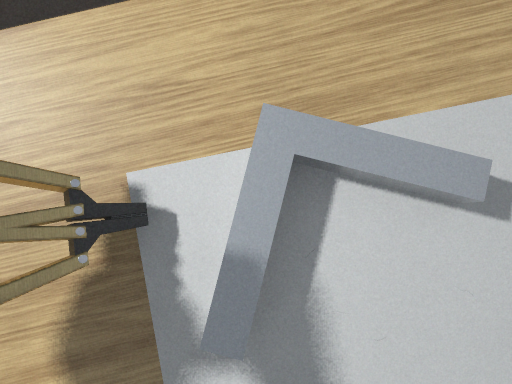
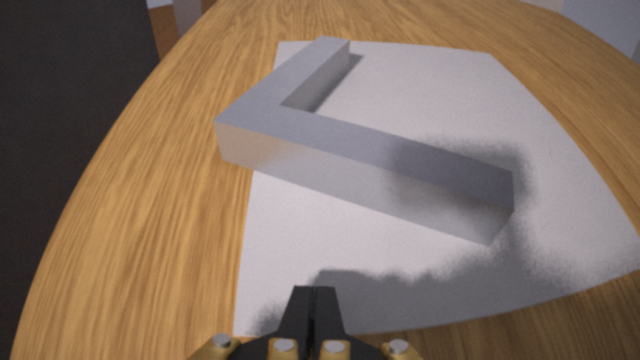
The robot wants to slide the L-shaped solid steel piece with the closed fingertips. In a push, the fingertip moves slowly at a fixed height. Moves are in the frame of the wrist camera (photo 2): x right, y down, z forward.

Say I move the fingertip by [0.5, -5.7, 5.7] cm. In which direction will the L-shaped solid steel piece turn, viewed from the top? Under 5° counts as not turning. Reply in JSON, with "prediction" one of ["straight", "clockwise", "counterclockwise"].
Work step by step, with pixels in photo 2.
The push goes from [314, 304] to [326, 155].
In photo 2, it goes mostly up.
The center of mass is at [329, 118]. Projected to the push's height, it's at [328, 124].
The push's line passes through the center of mass.
Pushing up, through the center of mass, slides it with almost no turn.
Answer: {"prediction": "straight"}
